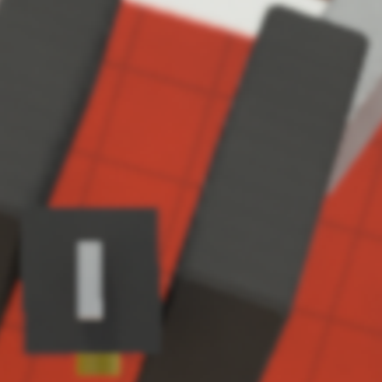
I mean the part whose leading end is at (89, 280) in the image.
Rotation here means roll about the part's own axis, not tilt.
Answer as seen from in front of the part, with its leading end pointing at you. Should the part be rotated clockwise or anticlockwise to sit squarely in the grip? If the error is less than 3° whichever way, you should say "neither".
clockwise
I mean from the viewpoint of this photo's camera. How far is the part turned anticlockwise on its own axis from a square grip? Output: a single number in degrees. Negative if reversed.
+20
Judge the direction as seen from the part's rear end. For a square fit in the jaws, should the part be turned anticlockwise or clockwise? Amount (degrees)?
anticlockwise, 20°
